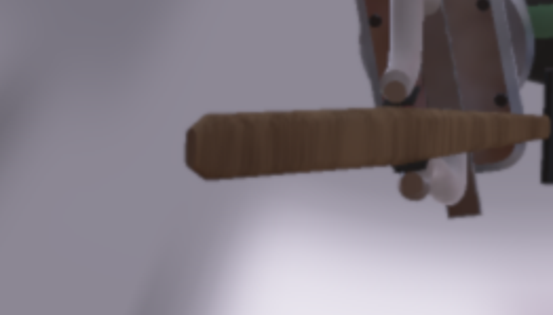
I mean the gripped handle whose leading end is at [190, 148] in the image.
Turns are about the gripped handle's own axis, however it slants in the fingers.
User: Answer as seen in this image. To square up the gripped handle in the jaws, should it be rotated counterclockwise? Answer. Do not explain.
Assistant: Yes
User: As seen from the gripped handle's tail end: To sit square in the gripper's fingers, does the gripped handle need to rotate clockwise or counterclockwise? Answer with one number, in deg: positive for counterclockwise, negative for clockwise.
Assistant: -6.8
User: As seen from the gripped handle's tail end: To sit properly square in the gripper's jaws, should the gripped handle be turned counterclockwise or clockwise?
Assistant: Clockwise
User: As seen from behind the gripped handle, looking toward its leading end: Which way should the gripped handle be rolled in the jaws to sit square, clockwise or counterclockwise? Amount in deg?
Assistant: 6.8 degrees clockwise
